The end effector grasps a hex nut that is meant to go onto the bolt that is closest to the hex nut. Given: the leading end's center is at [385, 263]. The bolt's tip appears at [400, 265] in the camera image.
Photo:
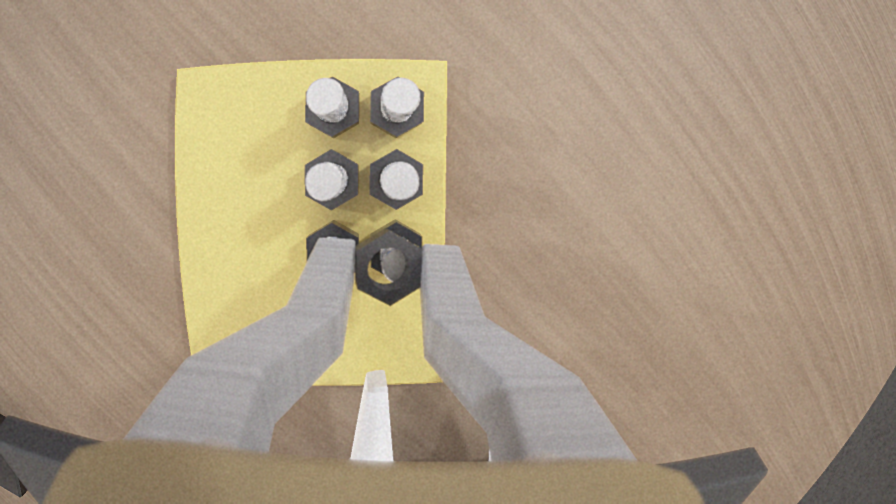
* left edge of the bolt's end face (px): [381, 266]
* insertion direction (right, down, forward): [-0.14, -0.17, 0.97]
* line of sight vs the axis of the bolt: 12.3°
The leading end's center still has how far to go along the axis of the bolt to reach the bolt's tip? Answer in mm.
Unclear from nearly end-on: roughly 0 to 4 mm. A look from the side would settle it.
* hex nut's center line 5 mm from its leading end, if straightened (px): [385, 267]
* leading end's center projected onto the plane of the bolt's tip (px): [385, 262]
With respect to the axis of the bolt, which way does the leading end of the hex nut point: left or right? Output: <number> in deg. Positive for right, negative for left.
-5.8
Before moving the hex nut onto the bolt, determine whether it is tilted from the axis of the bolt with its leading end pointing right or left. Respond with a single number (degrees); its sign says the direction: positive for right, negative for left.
-5.8
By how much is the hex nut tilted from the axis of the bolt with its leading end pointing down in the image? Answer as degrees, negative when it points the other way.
2.0
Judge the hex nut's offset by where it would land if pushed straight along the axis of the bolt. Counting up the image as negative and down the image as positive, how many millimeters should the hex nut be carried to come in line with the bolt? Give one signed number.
+1 mm
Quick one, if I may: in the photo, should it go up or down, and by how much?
Down, 1 mm
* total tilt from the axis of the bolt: 6.1°
